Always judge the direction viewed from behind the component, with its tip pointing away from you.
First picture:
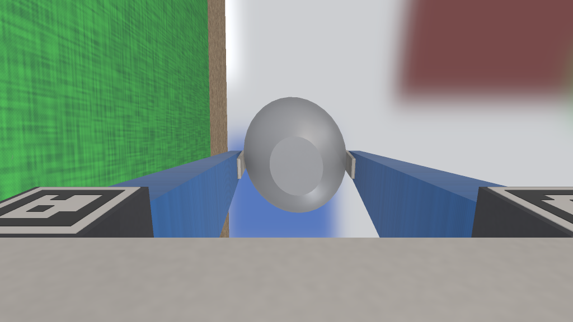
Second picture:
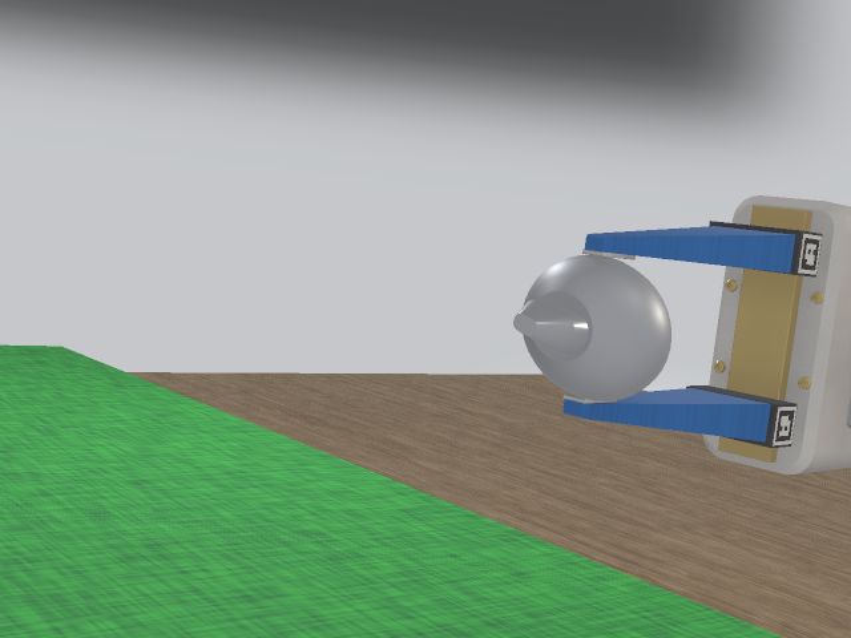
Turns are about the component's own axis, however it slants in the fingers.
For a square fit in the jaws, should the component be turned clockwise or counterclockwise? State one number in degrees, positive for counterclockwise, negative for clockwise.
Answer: -14.5
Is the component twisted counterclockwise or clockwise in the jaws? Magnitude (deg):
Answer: counterclockwise, 14.5 deg
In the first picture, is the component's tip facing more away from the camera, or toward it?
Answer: away
